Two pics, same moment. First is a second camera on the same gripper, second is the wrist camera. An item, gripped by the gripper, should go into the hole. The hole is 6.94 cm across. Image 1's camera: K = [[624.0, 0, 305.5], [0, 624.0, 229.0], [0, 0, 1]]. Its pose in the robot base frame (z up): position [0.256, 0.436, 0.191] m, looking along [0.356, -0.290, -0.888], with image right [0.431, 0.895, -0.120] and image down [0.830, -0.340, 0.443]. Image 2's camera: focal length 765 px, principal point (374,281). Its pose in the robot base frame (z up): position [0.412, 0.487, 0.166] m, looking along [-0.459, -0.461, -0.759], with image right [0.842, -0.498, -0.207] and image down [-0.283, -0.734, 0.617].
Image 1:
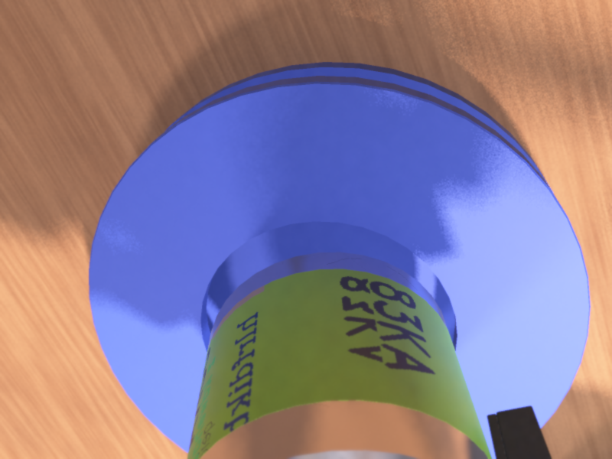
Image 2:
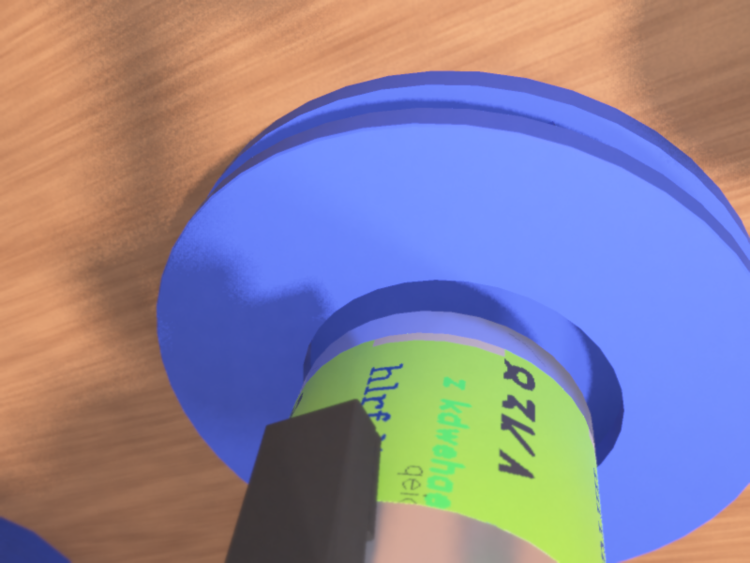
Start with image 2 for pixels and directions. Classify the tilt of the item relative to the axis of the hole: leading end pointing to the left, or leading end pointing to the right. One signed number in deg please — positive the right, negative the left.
-1

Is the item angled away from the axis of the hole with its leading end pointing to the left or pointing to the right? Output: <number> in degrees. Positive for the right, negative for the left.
-1

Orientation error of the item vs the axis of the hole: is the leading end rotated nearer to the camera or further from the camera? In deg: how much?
further, 8°

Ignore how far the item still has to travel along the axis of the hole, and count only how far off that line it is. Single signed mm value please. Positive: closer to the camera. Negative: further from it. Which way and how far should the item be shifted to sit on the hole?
-1.1

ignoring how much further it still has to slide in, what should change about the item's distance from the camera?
make it farther
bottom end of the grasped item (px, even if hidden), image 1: (328,349)
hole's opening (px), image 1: (326,337)
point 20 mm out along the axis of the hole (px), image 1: (318,386)
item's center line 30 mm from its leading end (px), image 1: (335,439)
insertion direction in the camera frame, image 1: [0.12, -0.44, 0.89]
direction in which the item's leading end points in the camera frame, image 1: [-0.02, -0.48, 0.88]
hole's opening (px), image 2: (456,405)
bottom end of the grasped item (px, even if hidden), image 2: (442,428)
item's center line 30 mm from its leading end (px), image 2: (424,542)
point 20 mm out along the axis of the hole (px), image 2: (443,480)
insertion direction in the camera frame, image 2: [0.21, -0.62, 0.76]
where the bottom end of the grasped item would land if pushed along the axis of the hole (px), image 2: (447,400)
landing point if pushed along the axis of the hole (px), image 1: (331,331)

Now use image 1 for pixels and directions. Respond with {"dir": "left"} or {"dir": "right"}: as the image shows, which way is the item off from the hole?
{"dir": "right"}

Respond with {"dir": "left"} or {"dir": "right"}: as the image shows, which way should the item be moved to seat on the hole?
{"dir": "left"}
